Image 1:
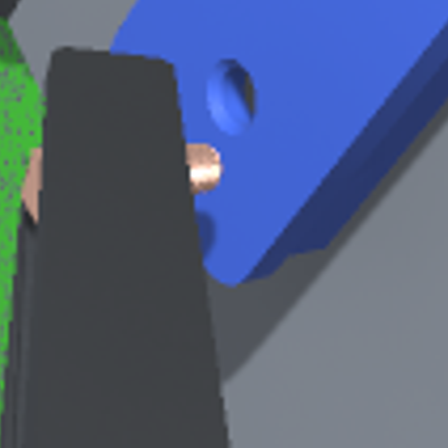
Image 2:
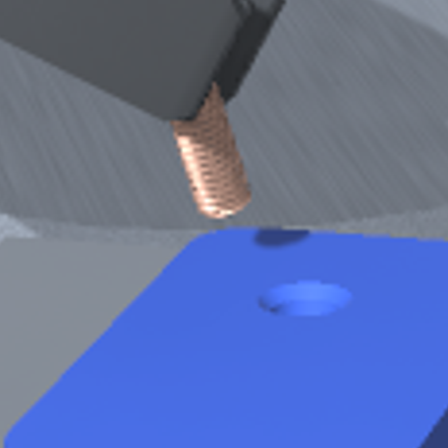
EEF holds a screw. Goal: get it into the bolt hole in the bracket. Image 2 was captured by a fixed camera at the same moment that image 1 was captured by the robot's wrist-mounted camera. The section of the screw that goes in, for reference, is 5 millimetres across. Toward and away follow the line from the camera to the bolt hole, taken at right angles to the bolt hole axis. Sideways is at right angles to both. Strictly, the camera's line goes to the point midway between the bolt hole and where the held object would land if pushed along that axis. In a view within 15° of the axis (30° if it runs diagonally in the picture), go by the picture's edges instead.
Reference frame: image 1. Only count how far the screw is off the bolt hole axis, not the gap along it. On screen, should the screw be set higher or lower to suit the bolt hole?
higher
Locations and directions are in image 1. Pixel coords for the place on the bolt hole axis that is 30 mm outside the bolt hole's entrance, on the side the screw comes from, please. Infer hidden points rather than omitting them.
(1, 127)
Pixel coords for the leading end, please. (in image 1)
(202, 167)
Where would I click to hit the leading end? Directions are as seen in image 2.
(225, 202)
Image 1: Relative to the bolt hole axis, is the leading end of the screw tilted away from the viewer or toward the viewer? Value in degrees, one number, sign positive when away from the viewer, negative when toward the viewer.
18
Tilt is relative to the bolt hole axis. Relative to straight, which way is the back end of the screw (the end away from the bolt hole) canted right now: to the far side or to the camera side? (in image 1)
Camera side
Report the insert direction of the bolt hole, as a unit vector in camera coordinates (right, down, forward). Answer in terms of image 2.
[0.01, 0.94, 0.35]
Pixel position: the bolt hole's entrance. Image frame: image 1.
(231, 96)
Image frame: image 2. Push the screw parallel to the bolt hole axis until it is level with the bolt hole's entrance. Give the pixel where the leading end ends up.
(228, 289)
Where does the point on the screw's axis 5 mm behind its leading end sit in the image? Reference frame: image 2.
(209, 154)
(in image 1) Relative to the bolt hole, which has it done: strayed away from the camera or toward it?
toward
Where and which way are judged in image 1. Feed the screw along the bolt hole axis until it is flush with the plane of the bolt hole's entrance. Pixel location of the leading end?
(259, 157)
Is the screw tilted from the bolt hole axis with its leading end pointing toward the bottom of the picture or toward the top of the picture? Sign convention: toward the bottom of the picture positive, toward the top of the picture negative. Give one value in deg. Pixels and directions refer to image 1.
1
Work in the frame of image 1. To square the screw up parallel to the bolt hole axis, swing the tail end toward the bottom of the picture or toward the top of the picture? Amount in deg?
Down, 1°
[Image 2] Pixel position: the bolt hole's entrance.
(305, 299)
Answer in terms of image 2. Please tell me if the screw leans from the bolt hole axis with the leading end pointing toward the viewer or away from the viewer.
Away
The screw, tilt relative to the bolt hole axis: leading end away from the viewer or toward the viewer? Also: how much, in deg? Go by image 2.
Away, 13°
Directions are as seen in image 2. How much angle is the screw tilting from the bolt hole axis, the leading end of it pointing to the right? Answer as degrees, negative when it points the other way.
13
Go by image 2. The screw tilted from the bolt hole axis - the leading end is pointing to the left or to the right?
Right
